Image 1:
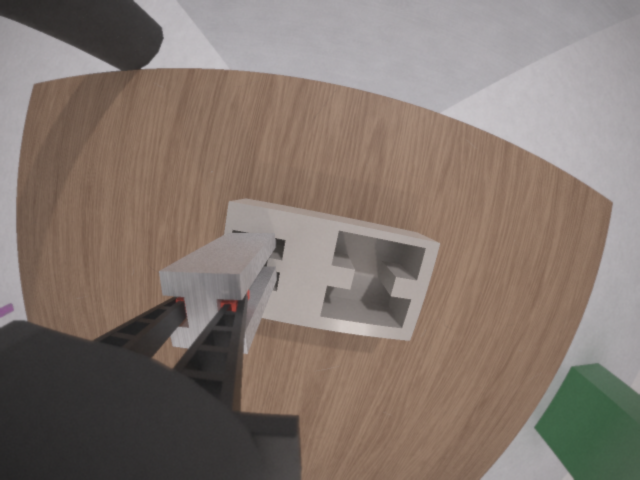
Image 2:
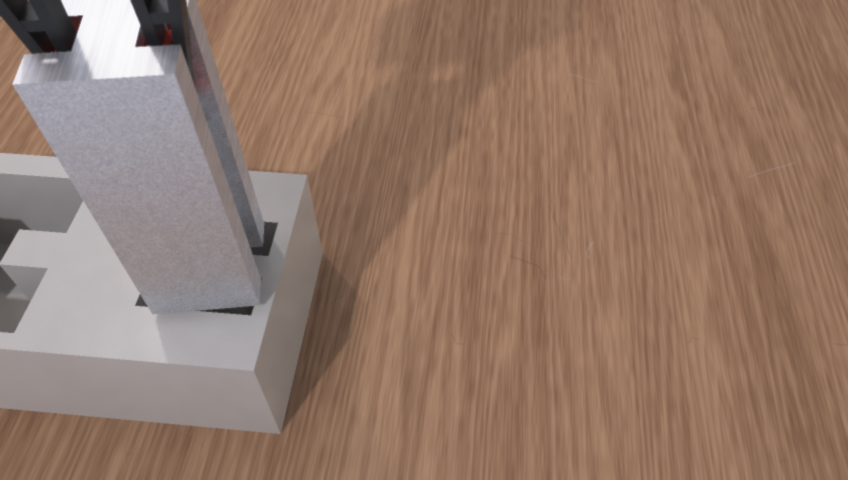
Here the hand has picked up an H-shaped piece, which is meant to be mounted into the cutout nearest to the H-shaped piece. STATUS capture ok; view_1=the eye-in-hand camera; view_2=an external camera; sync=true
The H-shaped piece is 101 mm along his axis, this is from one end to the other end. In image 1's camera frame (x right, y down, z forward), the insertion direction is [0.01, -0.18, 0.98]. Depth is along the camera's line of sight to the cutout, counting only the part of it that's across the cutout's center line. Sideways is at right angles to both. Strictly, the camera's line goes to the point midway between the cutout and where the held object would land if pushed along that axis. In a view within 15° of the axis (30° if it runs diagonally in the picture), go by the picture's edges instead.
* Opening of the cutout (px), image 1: (254, 261)
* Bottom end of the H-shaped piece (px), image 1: (251, 257)
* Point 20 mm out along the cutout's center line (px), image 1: (248, 268)
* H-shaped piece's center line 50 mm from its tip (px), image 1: (233, 277)
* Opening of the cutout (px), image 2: (209, 262)
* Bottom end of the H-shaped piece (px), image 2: (211, 266)
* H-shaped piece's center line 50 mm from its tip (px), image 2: (169, 171)
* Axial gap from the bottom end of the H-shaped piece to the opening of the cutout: 2.4 mm
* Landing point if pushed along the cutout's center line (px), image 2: (212, 270)
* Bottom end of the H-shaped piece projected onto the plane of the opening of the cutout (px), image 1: (252, 256)
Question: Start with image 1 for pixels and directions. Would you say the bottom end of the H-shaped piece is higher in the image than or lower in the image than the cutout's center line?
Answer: Higher
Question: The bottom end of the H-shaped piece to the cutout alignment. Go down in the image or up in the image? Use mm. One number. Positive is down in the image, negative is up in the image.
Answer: 3.8
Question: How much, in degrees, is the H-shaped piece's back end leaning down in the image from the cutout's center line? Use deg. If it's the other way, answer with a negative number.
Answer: 0
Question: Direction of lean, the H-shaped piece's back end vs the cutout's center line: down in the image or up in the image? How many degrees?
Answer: 0°
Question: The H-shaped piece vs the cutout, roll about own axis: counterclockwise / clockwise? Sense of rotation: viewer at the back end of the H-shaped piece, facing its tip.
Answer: Counterclockwise
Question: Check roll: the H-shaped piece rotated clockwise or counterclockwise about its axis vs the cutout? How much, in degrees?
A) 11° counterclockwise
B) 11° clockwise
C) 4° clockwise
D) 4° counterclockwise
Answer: A
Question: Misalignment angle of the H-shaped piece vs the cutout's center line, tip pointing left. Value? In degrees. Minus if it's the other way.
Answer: 0
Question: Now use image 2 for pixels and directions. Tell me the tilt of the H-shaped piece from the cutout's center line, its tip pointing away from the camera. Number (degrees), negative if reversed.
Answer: 0
